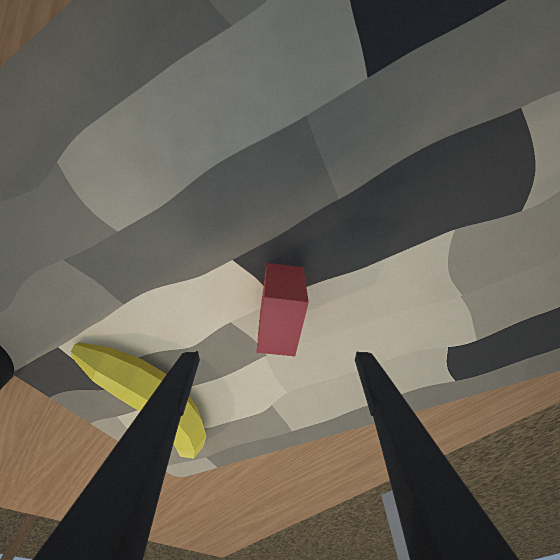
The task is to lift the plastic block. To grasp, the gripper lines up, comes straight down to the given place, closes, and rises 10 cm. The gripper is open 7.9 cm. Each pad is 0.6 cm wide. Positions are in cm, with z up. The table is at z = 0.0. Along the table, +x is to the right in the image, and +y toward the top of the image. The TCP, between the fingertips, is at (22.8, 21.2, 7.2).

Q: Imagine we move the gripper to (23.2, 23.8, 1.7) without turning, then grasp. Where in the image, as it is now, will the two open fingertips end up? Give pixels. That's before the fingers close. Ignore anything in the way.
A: (220, 257) and (347, 257)

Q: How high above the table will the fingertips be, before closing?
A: 1.7 cm

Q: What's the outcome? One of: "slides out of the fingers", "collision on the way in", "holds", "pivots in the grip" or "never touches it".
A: never touches it

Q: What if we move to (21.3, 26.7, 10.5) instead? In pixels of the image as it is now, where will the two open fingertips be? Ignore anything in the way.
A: (95, 308) and (356, 309)

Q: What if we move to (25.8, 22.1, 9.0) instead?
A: (256, 369) and (437, 370)

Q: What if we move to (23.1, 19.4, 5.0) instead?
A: (218, 347) and (348, 347)

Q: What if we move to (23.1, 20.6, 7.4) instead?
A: (206, 366) and (360, 366)

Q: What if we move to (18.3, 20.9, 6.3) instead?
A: (120, 346) and (267, 346)

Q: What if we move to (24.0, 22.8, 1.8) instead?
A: (234, 272) and (358, 272)

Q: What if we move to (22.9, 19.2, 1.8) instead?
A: (223, 316) and (334, 316)

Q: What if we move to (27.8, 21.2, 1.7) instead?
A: (294, 292) and (411, 292)
